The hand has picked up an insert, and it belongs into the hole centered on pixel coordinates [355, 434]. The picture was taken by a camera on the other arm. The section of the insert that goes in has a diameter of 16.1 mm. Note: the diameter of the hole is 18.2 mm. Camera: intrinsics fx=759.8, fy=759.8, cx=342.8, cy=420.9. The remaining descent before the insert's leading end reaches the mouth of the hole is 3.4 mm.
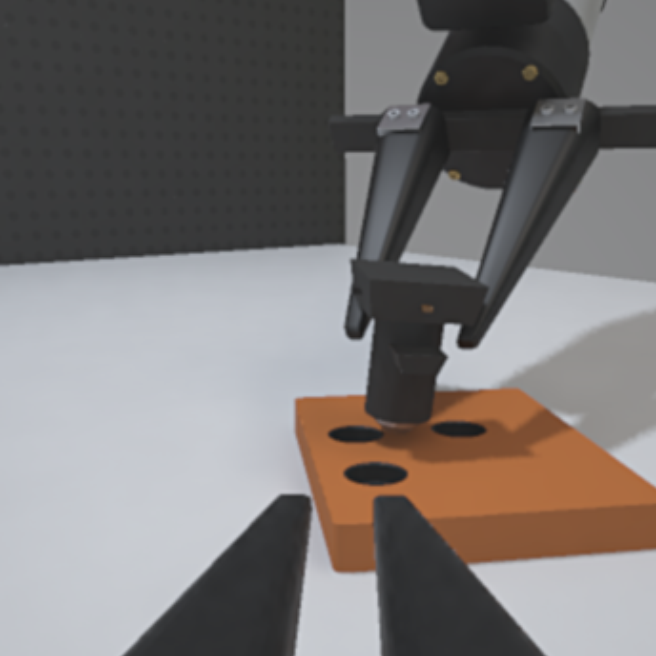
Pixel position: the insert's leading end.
(395, 429)
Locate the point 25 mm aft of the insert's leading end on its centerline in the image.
(404, 358)
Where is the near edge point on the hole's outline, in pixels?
(354, 442)
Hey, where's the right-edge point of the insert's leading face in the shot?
(408, 430)
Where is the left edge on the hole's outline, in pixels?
(329, 433)
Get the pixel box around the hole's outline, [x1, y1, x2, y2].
[329, 425, 381, 442]
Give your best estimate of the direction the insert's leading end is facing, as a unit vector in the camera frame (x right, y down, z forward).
[-0.09, 0.93, 0.35]
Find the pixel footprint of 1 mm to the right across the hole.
2.9
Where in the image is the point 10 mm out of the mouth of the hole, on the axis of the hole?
(355, 406)
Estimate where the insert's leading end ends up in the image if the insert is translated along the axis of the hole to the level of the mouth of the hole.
(395, 438)
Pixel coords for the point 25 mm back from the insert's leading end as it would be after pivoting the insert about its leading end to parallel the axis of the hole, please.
(397, 357)
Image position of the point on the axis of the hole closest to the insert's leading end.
(355, 424)
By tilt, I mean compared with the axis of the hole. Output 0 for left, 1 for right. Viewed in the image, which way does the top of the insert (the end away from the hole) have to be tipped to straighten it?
0
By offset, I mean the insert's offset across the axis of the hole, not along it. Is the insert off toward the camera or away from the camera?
toward the camera
